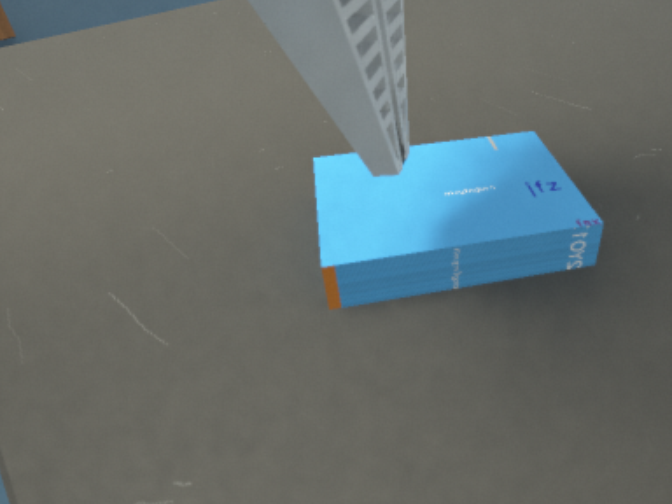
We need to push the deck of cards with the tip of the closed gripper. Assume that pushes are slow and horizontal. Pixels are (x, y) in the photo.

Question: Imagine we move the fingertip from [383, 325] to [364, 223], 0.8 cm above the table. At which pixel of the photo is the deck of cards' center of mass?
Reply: [445, 208]

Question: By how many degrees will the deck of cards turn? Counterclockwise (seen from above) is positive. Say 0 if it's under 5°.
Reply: -37
